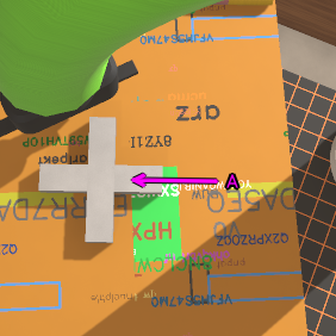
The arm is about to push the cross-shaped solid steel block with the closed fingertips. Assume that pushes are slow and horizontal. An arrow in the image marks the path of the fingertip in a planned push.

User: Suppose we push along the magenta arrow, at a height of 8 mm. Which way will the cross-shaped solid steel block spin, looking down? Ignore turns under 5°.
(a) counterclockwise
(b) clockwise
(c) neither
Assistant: c
